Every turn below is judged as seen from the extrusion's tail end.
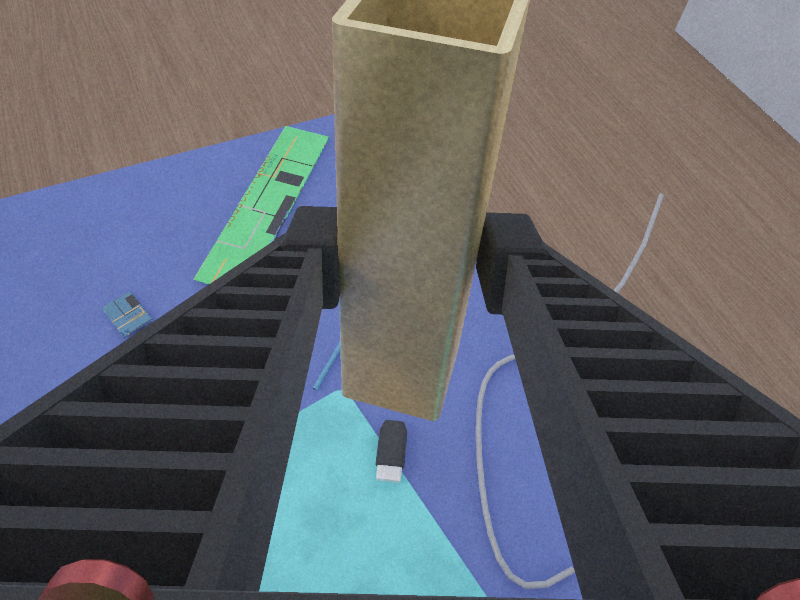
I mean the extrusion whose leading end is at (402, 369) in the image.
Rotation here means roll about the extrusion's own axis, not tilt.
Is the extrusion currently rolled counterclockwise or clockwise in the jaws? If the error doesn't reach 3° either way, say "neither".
Clockwise

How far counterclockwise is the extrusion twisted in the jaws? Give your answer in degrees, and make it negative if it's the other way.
-15

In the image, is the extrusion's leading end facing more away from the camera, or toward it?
Away
